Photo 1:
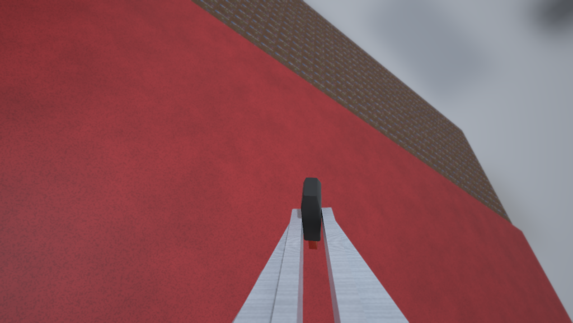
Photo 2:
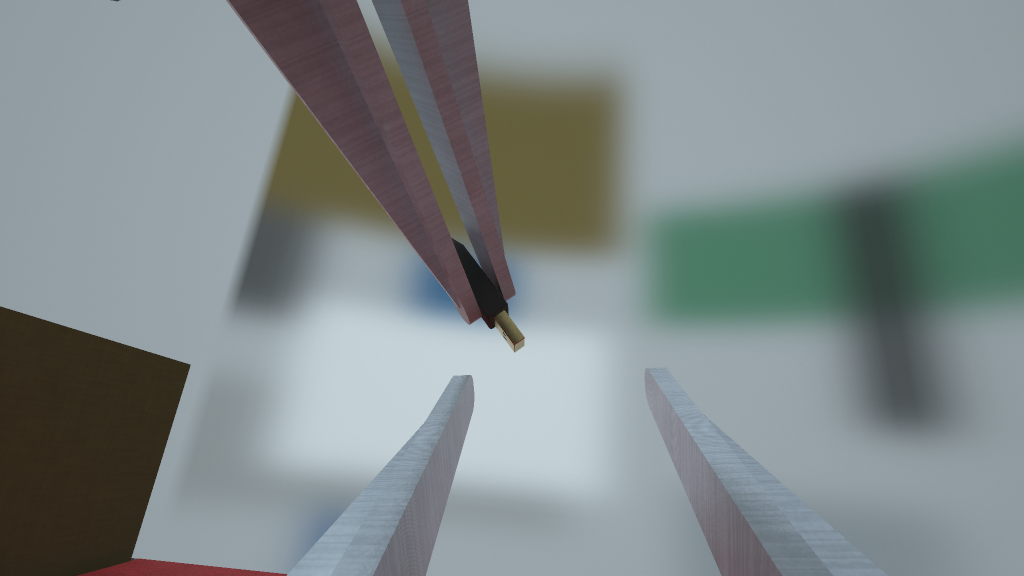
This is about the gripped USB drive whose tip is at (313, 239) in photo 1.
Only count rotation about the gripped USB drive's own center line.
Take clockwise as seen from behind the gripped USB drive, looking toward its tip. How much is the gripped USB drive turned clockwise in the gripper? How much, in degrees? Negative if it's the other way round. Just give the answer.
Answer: 6

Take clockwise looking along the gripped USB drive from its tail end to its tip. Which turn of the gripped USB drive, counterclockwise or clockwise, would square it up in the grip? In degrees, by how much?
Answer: Counterclockwise, 6°
